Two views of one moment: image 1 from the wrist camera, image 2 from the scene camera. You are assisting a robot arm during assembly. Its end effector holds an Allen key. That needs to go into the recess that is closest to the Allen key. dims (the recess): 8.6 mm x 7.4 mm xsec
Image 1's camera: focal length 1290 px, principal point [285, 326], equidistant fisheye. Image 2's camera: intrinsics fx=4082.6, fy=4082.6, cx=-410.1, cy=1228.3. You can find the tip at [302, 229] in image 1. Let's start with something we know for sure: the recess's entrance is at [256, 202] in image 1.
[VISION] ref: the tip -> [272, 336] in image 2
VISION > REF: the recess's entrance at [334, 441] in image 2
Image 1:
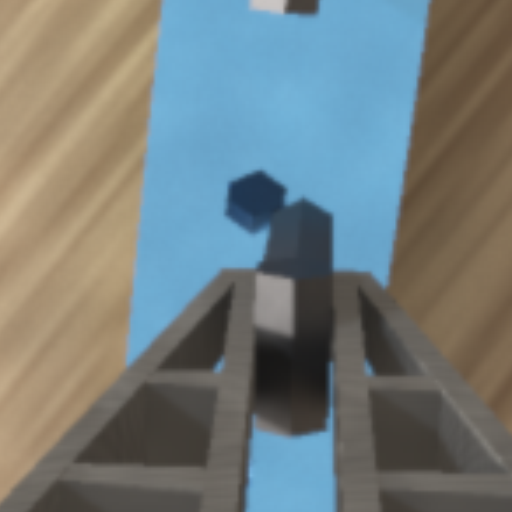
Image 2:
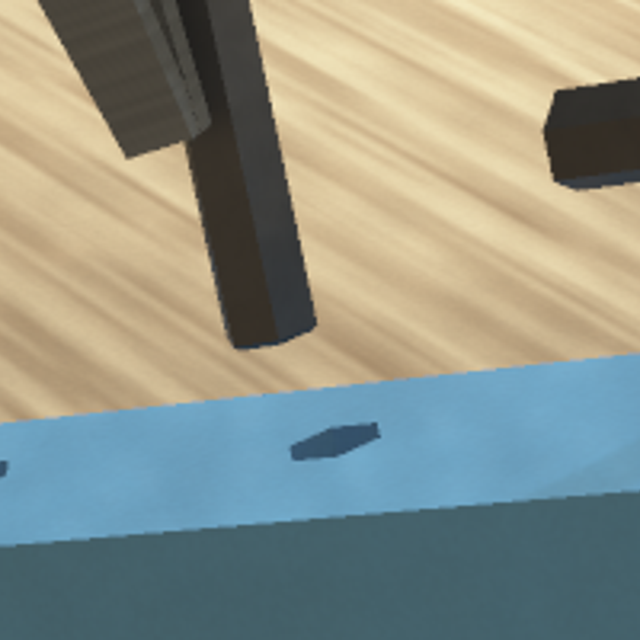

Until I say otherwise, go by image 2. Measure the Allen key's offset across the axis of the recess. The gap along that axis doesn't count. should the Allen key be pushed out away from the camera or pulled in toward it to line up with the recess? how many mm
pushed out away from the camera, 4.7 mm
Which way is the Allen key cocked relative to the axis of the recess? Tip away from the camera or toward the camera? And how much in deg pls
toward, 2°
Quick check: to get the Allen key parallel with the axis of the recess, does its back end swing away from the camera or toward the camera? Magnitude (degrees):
toward, 2°
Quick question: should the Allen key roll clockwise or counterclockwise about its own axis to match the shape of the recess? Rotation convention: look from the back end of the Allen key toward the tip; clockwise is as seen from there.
clockwise
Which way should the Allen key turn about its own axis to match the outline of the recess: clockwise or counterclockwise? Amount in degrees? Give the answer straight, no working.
clockwise, 6°
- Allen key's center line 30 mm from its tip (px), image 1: [294, 304]
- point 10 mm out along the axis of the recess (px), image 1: [255, 221]
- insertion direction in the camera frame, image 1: [-0.01, -0.31, 0.95]
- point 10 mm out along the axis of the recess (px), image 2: [307, 327]
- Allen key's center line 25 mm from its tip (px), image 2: [207, 30]
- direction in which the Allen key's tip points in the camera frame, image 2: [0.27, 0.88, 0.38]
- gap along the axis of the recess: 11.3 mm
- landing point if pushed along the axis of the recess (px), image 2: [304, 467]
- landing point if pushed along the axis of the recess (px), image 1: [300, 208]
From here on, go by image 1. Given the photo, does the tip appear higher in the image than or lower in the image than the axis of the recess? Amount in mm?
lower, 0.7 mm
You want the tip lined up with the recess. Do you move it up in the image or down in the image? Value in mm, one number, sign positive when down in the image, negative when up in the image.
-0.7
